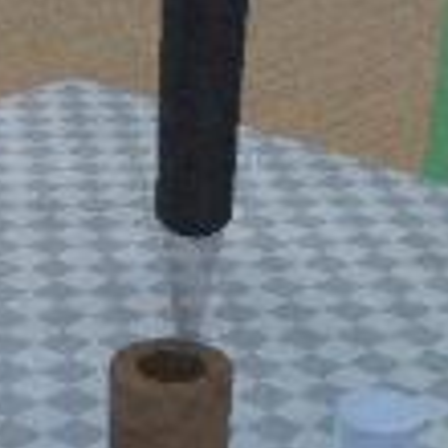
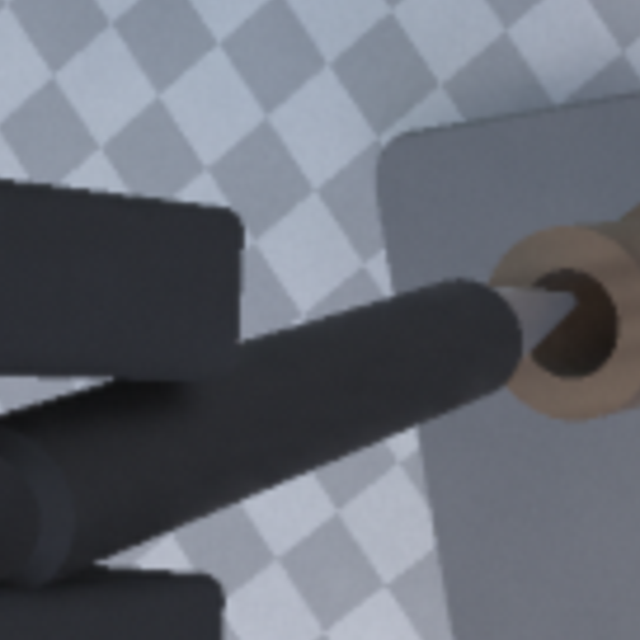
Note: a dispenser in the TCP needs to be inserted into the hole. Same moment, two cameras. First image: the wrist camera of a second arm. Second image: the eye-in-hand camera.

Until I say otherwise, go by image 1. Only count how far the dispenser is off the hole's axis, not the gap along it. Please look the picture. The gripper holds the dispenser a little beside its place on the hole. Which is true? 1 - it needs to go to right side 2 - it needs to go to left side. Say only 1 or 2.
2
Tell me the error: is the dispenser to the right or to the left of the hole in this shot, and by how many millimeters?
To the right, 1.6 millimeters
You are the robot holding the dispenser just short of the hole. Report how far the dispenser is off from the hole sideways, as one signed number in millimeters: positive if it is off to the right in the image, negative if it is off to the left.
+1.6 mm
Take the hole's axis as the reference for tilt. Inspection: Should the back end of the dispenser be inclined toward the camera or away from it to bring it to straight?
The back end should be inclined 11° away from the camera.
